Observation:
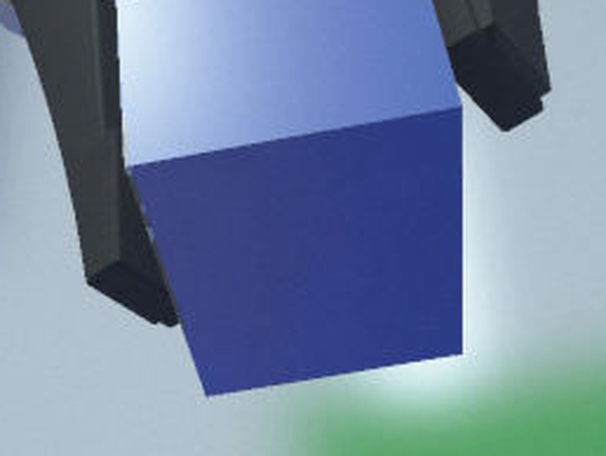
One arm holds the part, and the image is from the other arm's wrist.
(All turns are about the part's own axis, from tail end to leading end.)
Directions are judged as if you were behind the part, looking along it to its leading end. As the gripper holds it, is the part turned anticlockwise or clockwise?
Anticlockwise
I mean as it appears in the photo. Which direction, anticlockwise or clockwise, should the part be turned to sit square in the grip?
Anticlockwise
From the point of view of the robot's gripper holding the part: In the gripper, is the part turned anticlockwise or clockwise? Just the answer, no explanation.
Anticlockwise
